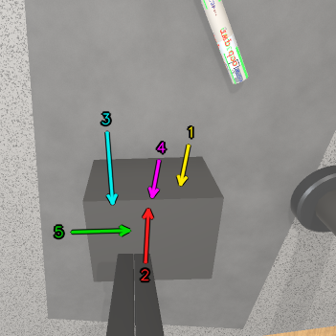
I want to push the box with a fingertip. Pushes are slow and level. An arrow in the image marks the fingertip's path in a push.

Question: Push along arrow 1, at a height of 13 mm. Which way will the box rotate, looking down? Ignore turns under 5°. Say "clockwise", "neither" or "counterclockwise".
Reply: clockwise

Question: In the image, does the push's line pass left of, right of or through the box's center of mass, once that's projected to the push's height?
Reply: Right of it

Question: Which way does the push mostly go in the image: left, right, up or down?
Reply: down

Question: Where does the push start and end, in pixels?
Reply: From (188, 145) to (180, 184)
